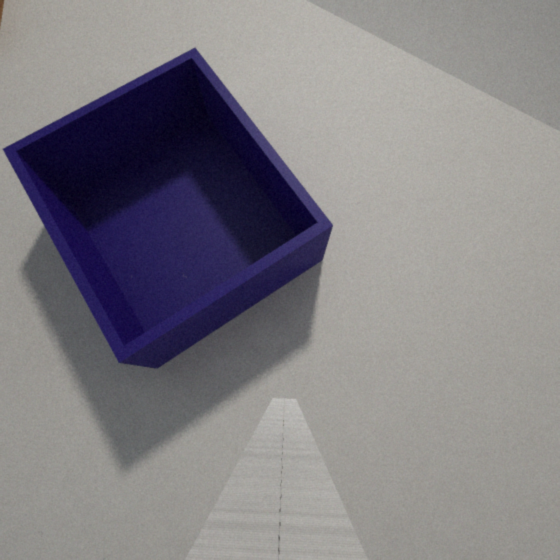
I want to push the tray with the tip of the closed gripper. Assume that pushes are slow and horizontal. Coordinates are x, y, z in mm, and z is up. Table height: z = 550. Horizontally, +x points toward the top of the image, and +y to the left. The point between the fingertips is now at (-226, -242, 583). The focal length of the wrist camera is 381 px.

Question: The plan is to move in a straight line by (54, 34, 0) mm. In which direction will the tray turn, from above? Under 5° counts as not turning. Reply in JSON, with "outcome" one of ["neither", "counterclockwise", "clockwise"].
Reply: {"outcome": "neither"}
